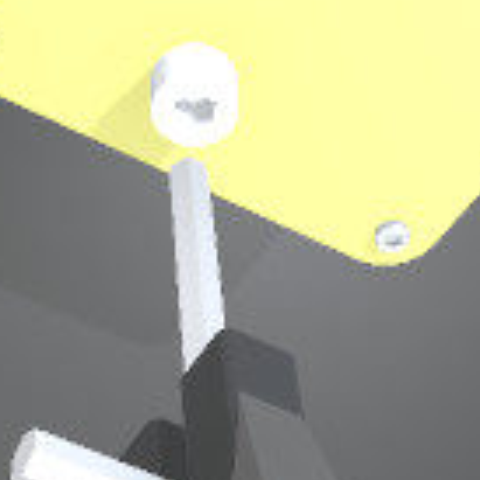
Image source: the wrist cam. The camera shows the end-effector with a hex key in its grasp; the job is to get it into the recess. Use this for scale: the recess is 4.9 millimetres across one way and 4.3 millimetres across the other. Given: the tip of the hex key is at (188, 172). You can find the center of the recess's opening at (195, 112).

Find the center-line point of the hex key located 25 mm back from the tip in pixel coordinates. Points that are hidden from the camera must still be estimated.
(202, 322)
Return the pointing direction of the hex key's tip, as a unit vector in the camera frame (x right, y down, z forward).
[0.00, -0.58, 0.81]
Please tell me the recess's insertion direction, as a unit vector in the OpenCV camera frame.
[0.03, -0.62, 0.78]
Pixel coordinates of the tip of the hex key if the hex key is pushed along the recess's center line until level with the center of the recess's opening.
(186, 131)
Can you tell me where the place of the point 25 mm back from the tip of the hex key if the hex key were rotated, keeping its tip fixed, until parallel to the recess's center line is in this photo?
(194, 331)
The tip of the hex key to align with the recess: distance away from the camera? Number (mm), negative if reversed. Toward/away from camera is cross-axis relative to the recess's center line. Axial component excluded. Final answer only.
-2.5
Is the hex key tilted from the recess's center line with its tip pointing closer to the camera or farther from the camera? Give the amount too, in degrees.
farther, 2°
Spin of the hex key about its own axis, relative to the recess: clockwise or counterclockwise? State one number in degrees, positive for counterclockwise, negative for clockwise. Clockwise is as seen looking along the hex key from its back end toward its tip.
0
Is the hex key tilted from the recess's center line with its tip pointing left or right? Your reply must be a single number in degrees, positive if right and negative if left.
-2
